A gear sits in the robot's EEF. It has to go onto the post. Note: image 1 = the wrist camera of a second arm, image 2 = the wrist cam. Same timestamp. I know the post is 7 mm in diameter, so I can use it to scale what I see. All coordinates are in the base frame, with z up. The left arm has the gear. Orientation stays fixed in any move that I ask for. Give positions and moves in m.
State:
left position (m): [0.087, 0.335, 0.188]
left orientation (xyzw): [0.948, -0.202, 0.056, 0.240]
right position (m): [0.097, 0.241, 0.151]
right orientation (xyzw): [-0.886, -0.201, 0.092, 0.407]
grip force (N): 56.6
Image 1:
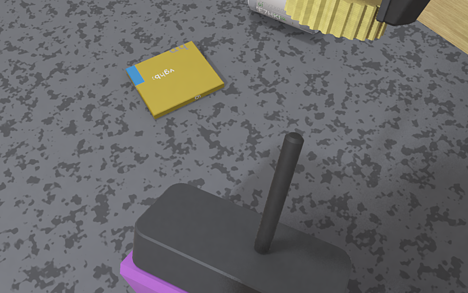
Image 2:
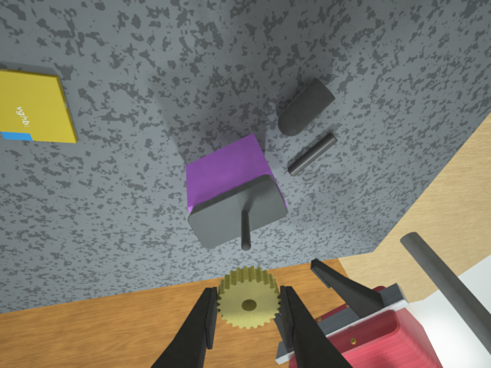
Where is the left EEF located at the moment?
[0.087, 0.335, 0.188]
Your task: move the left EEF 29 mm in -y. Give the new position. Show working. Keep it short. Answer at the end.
Now at [0.087, 0.335, 0.188]
Move by [0.000, -0.029, 0.000]
x: 0.087 + 0.000 = 0.087
y: 0.335 - 0.029 = 0.306
z: 0.188 + 0.000 = 0.188
Answer: [0.087, 0.306, 0.188]
